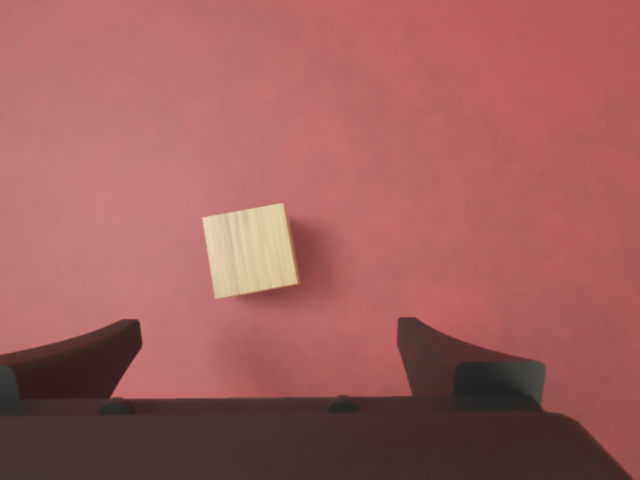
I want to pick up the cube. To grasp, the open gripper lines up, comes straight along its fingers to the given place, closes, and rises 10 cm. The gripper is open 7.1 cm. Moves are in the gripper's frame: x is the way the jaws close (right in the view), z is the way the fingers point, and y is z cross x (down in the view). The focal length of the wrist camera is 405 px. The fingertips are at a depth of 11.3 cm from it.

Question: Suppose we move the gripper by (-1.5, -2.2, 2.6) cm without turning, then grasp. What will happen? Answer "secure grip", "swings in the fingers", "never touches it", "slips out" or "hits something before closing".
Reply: secure grip
